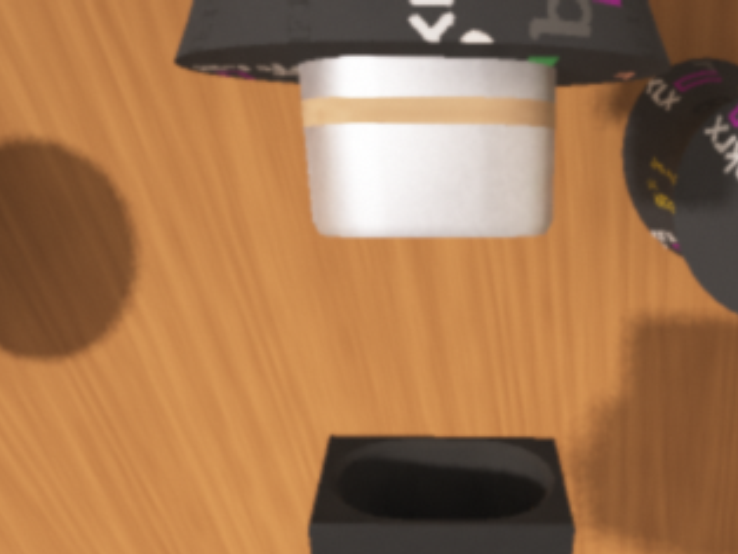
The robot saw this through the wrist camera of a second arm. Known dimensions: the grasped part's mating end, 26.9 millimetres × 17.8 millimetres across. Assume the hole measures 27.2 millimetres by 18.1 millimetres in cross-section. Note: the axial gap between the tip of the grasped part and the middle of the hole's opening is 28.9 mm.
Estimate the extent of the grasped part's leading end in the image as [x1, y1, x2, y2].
[320, 229, 546, 237]
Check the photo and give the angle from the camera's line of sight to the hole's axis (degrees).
59 degrees
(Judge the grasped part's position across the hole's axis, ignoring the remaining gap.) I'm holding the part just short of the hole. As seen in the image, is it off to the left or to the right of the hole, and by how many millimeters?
To the left, 1 mm
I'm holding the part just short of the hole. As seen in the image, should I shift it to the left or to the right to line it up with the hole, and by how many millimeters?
To the right, 1 mm
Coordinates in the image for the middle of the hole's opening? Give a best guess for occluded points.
(443, 476)
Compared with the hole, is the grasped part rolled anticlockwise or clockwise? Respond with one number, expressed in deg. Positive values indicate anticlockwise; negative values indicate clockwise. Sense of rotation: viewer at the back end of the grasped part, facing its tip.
0
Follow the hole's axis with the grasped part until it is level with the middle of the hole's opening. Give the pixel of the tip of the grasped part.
(436, 455)
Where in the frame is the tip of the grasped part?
(434, 232)
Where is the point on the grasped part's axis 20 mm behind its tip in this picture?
(427, 25)
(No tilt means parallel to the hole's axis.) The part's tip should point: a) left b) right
a
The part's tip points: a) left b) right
b
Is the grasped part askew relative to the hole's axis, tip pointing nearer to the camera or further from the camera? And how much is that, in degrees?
Nearer, 12 degrees
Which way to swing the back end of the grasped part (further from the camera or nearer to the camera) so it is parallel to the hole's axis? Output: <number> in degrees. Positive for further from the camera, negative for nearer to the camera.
-12
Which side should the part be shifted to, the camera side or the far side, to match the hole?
The camera side, 5 mm.
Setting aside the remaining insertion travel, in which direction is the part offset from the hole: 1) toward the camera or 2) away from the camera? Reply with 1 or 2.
2
